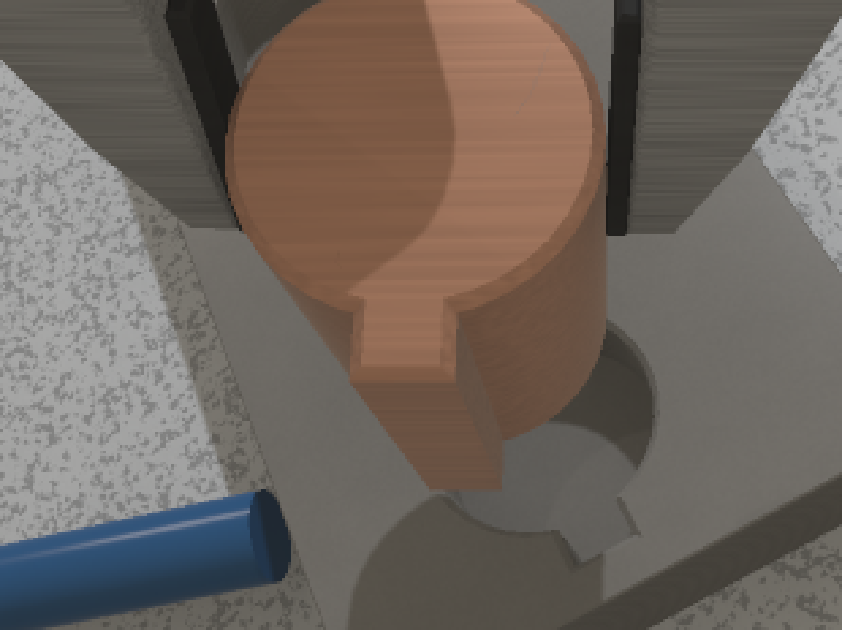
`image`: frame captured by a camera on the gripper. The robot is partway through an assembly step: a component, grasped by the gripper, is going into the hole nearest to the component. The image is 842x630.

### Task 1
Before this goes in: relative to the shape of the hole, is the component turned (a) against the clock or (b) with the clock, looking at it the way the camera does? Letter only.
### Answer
b
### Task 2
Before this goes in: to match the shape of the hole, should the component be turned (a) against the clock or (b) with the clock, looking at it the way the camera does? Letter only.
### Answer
a
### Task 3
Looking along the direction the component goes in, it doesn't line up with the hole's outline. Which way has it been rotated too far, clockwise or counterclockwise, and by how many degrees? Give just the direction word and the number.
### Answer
clockwise 26.8
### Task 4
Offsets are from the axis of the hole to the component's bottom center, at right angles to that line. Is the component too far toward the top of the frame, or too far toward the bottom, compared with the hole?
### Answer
Too far toward the top
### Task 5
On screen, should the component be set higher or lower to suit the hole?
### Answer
lower
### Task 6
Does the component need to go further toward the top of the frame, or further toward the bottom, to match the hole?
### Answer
Further toward the bottom
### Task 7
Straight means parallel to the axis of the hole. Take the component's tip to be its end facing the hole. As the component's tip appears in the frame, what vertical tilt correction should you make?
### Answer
Tip tilted down
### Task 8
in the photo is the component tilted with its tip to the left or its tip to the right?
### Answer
left
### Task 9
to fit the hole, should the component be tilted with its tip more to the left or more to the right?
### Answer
right
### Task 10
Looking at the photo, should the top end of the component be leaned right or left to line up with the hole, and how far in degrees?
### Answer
Left, 11.2°
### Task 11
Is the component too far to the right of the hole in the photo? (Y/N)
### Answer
N
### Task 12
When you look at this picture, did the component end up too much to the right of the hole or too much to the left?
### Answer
left
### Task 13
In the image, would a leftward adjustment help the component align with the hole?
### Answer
No
